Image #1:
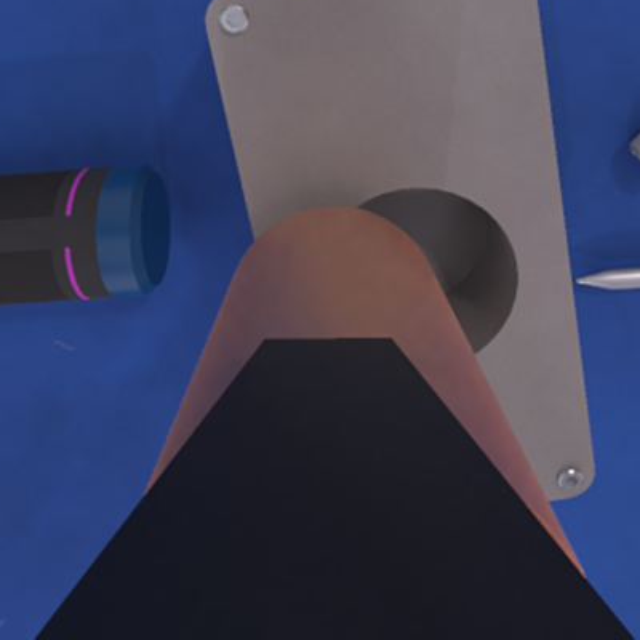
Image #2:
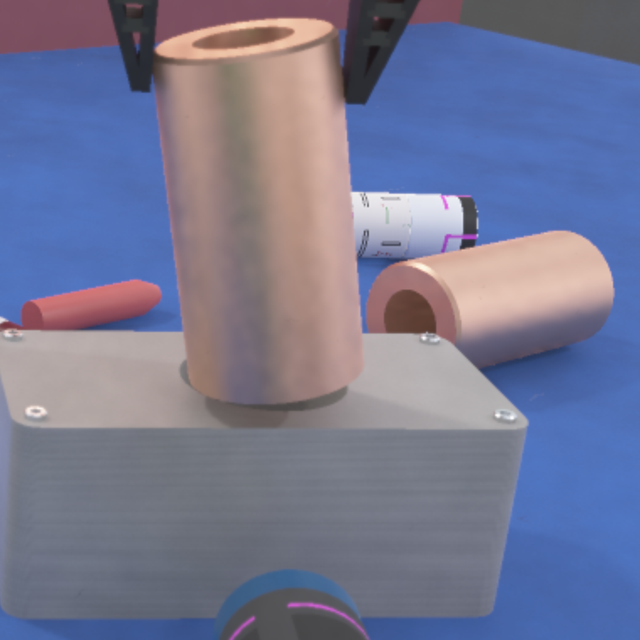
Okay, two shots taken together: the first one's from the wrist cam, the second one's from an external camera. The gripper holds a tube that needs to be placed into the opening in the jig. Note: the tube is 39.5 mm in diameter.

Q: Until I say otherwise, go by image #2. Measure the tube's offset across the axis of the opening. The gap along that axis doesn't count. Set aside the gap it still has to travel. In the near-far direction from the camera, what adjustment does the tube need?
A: Move it farther from the camera.
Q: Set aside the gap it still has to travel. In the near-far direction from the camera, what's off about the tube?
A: It's too near the camera.
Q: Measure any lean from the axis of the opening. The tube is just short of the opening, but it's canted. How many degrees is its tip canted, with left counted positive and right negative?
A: -11°
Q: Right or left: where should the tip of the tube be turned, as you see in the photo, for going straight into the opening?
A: left
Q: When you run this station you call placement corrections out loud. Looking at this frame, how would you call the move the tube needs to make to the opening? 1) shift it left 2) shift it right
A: 1
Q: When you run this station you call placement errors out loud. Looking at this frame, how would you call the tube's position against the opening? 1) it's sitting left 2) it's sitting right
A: 2
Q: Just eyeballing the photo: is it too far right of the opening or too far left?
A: It's too far right.
